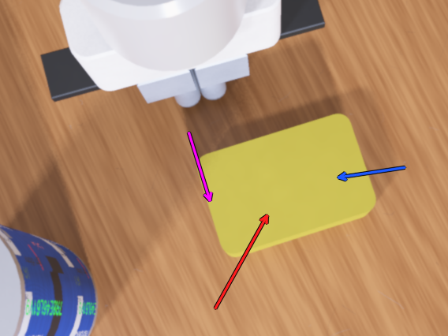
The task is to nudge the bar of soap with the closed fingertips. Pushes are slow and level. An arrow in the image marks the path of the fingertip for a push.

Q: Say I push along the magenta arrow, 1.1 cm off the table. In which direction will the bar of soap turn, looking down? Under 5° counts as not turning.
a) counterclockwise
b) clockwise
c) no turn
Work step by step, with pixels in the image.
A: The push goes from (188, 132) to (209, 200).
In the image, it goes mostly down.
The center of mass is at (285, 186).
The push's line passes left of the center of mass.
Pushing down, left of the center of mass, turns it counterclockwise.
Answer: a
